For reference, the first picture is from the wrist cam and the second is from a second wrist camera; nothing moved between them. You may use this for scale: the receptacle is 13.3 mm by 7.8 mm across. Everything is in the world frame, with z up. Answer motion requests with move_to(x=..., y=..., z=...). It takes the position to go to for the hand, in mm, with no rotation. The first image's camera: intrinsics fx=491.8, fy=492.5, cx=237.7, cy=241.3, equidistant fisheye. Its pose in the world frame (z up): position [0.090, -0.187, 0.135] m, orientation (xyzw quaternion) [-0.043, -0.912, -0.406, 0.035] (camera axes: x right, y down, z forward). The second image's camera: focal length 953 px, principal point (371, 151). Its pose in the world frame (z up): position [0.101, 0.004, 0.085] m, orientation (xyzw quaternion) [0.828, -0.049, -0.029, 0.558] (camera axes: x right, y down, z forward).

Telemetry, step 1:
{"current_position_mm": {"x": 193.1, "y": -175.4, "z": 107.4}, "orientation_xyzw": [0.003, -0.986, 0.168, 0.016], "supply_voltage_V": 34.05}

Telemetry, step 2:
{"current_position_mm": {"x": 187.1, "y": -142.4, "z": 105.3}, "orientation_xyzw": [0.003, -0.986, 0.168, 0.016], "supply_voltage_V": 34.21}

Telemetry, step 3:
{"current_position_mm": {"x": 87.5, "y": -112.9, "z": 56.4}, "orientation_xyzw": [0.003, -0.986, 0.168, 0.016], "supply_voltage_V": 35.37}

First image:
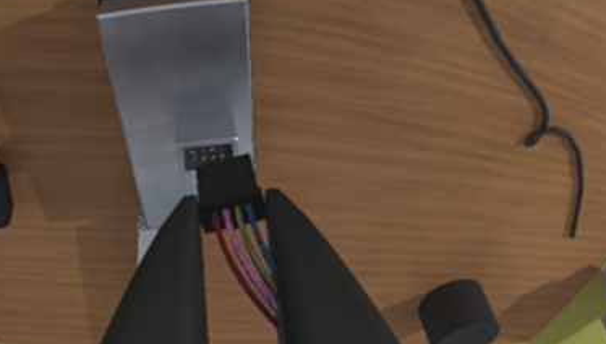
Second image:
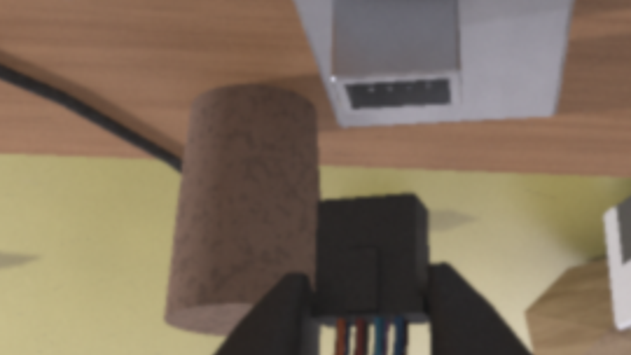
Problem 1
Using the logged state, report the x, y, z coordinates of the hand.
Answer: {"x": 87.5, "y": -112.9, "z": 56.4}

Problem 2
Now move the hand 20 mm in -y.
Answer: move_to(x=87.5, y=-132.9, z=56.4)

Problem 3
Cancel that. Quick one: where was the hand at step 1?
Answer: {"x": 193.1, "y": -175.4, "z": 107.4}
